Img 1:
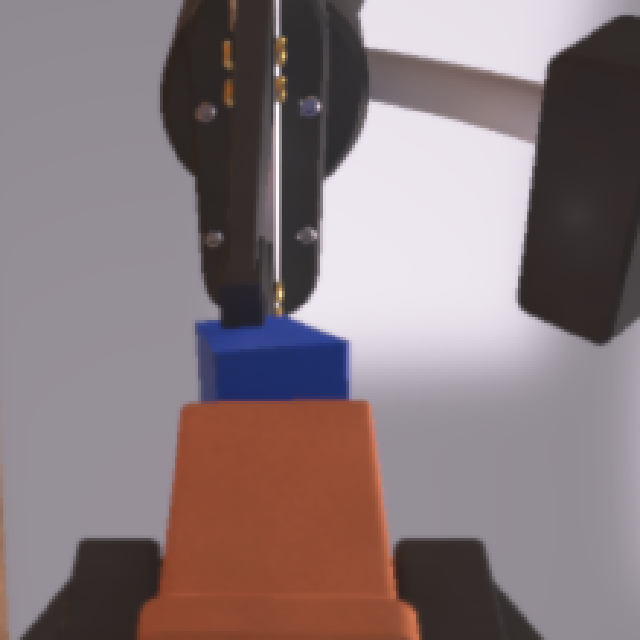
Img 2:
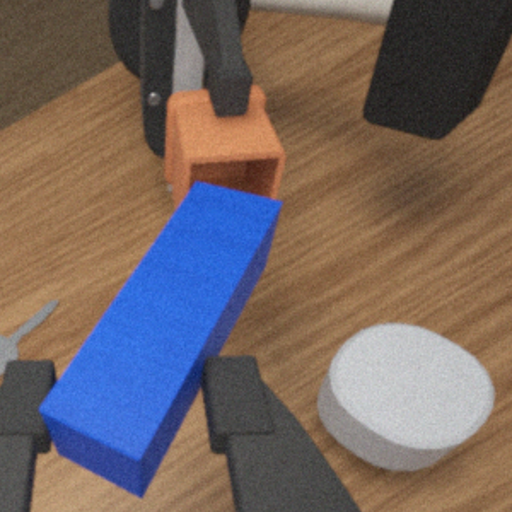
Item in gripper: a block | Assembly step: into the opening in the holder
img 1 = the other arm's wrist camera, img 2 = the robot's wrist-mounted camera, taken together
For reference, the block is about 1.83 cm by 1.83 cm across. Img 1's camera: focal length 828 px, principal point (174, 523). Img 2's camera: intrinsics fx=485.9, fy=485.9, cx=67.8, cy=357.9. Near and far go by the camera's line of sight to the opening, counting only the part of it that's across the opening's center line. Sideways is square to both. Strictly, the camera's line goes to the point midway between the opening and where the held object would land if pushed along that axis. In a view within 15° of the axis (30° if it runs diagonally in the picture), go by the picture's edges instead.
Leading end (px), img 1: (284, 414)
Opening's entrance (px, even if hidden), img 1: (275, 471)
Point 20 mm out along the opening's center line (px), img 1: (274, 375)
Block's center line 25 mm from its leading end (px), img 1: (262, 388)
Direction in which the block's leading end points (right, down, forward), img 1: [0.02, 0.30, -0.95]
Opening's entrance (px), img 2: (228, 199)
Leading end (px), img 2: (232, 224)
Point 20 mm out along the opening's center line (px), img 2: (242, 249)
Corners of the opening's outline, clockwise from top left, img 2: (190, 163), (279, 157), (262, 231), (184, 235)
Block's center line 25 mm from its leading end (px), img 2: (185, 302)
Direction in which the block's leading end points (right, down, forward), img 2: [0.52, -0.75, 0.41]
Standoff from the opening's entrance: 12.5 mm
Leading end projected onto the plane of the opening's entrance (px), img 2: (224, 194)
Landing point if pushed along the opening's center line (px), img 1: (285, 477)

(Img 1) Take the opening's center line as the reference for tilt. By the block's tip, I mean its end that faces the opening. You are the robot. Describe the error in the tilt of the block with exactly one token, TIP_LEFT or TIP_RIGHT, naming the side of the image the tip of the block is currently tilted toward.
TIP_RIGHT

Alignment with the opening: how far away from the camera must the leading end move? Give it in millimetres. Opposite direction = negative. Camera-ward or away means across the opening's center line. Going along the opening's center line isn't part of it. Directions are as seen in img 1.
-1.1

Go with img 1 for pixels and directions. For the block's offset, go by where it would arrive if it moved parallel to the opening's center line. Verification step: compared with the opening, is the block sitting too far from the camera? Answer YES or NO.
YES

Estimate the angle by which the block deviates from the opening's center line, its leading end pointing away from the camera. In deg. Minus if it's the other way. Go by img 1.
-29.2

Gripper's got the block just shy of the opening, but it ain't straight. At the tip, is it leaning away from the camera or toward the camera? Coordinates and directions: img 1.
Toward

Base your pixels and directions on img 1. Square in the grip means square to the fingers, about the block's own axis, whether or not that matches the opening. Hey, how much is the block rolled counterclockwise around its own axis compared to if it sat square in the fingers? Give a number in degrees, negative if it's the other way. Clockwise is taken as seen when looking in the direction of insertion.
+2.3

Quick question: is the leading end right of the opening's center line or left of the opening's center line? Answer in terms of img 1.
Right

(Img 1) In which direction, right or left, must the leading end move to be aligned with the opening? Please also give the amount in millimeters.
1.3 mm left
